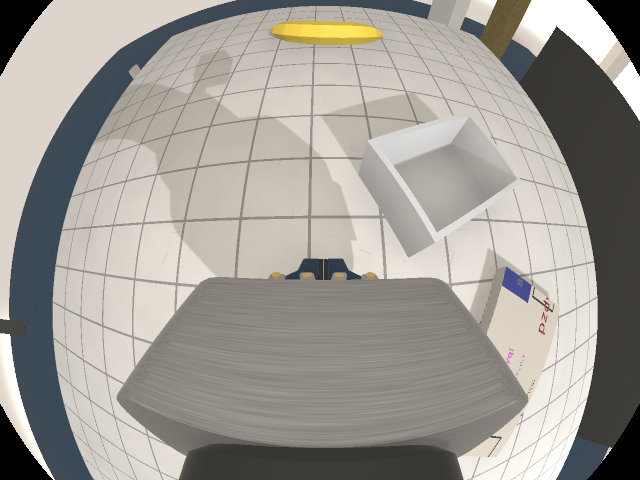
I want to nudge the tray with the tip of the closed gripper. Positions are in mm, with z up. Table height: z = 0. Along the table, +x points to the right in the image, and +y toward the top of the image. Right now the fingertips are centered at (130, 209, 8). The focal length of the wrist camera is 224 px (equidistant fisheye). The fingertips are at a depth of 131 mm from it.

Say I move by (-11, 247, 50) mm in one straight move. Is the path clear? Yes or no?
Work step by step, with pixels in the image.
Path of the gripper's tip: (323, 270) to (310, 16)
Height above the table: 8 mm to 57 mm
Nothing is in the way.
Answer: Yes

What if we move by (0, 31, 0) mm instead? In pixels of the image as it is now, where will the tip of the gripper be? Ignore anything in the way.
(323, 220)
